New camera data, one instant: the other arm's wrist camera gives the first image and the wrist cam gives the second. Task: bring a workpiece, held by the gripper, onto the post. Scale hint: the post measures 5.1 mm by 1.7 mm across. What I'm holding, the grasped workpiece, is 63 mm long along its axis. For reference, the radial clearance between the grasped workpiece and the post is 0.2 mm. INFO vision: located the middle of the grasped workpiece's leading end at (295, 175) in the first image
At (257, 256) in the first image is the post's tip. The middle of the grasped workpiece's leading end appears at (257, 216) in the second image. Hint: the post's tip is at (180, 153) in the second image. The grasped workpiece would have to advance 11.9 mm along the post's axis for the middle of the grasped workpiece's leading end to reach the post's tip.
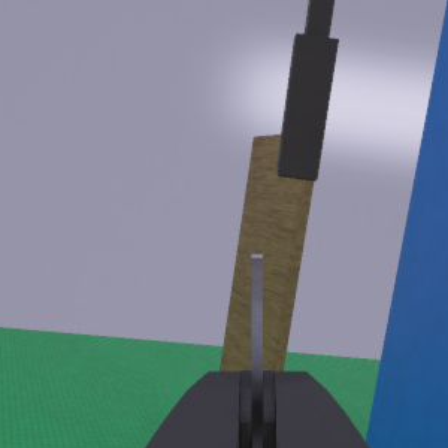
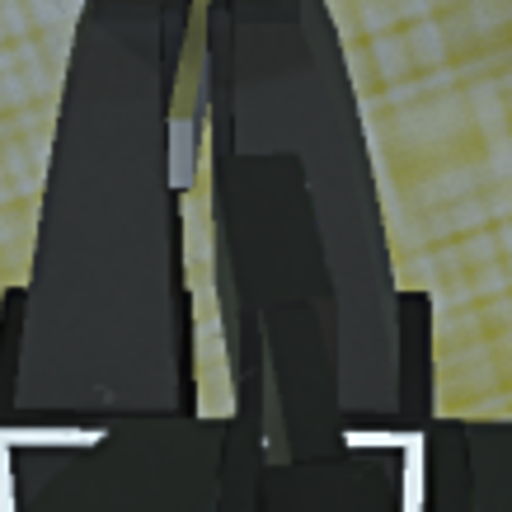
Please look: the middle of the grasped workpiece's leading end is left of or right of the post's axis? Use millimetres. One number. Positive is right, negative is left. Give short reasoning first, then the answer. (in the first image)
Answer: Leading end at (295, 175), post at (257, 256)
Gap along the axis ≈ 11.9 mm
Pushed straight on, it lands at (295, 256)
Its miss has a component of 37.7 px right
Scale that way ≈ 6.59 px/mm
Offset = 37.7 / 6.59 = 5.7 mm
Final answer: +5.7

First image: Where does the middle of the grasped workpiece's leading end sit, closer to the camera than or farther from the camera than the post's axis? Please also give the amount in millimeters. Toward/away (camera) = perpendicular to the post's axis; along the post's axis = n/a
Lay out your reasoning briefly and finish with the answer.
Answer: The first image: leading end at (295, 175), post at (257, 256)
The second image: leading end at (257, 216), post at (180, 153)
Let g be the gap along the axis, d the offset away from the first image's camera, and s the offset to the right in the first image
s ≈ 5.7 mm
In the first image it looks 11.9 mm out along the axis: 1.0 g + 0.09 d = 11.9
In the second image it looks 3.0 mm out along the axis: 0.35 g - 0.92 d - 0.16 s = 3.0
Solving: g = 11.9 mm, d = 0.3 mm
Final answer: farther, 0.3 mm

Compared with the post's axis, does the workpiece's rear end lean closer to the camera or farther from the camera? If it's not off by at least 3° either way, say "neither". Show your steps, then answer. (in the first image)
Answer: If it were straight, the workpiece would be seen about 91° from end-on
It's seen about 85° from end-on
Its rear end leans 91 - 85 = 6° closer to the camera, so its leading end points farther from the camera
Final answer: closer

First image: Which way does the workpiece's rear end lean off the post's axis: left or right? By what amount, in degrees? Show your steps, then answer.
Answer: Leading end at (295, 175)
20 mm back along its center line: (316, 31)
If it were straight, that would be at (297, 32)
The difference has a component of 18.9 px right
At about 7.06 px/mm, that's 18.9 / 7.06 = 2.7 mm
Its rear end leans asin(2.7 / 20) = 8° that way, so its leading end points left
Final answer: right, 8°

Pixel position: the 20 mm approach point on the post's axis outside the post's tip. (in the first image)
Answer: (257, 119)

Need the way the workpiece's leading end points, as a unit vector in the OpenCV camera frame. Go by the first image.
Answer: [-0.13, 0.94, 0.32]

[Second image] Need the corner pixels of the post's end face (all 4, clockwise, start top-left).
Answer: (167, 118), (192, 119), (193, 188), (169, 188)

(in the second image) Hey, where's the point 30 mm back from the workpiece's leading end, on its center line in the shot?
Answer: (310, 471)

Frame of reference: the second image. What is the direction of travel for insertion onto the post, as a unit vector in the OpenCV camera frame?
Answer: [-0.03, -0.43, 0.90]

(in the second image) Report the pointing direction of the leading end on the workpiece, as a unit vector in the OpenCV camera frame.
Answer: [-0.15, -0.53, 0.83]

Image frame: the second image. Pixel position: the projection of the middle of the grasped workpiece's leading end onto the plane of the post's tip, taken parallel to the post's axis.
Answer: (263, 153)
